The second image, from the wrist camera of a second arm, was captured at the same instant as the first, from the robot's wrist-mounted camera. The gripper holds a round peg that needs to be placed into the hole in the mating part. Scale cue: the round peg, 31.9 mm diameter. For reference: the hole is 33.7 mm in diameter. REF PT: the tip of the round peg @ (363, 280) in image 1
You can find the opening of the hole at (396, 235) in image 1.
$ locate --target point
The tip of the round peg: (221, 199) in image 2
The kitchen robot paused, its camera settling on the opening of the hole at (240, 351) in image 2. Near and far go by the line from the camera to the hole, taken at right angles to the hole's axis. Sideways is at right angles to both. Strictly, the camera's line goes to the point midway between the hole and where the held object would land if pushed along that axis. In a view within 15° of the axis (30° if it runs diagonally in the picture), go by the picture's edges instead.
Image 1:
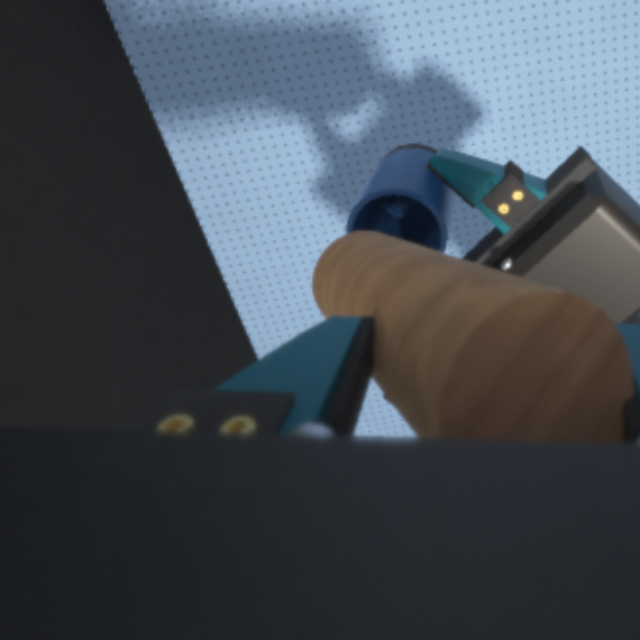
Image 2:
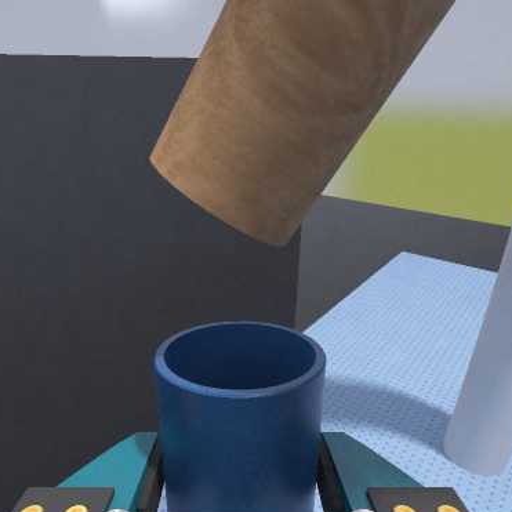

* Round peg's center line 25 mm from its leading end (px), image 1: (383, 293)
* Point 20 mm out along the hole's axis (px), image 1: (387, 262)
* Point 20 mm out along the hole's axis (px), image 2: (239, 263)
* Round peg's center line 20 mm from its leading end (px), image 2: (277, 105)
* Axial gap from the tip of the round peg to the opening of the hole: 32 mm
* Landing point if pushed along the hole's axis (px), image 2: (224, 343)
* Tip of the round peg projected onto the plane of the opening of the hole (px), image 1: (382, 235)

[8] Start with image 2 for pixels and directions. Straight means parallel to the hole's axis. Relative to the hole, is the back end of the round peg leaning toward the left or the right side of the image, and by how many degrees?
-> Toward the right side, 32 degrees

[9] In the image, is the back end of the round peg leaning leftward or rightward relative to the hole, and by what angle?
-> Rightward, 32°

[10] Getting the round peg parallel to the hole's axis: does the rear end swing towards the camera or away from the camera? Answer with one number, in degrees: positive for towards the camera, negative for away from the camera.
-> -7

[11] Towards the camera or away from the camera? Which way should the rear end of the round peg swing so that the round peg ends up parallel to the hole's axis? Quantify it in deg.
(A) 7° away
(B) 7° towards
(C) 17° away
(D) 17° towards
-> A

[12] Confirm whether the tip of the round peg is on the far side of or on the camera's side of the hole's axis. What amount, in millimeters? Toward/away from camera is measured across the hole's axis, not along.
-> 4 mm to the far side

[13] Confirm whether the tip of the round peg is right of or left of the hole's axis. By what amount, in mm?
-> 4 mm left

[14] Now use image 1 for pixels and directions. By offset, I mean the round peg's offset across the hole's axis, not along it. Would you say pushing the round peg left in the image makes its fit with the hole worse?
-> Yes

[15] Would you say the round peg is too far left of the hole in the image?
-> Yes
